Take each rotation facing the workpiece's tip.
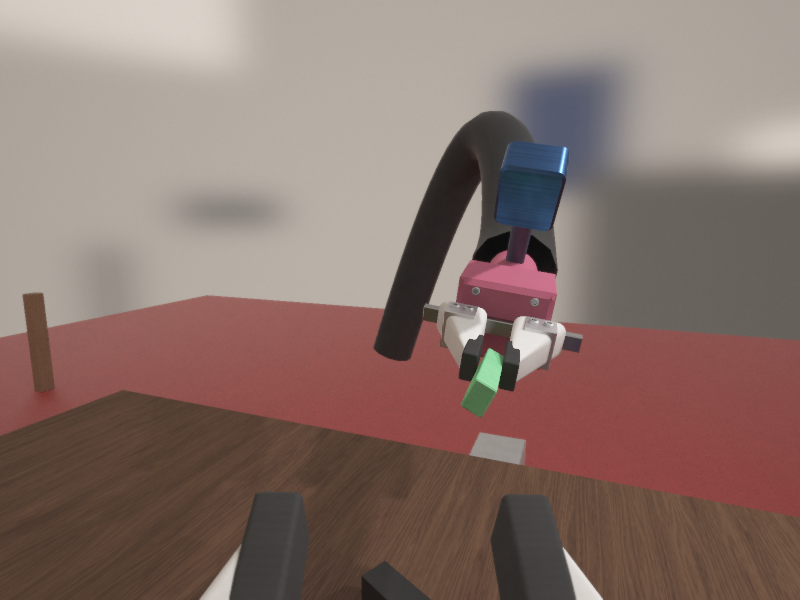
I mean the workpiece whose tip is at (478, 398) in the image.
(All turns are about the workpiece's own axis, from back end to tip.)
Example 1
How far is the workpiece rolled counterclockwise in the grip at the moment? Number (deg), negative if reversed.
-18.5
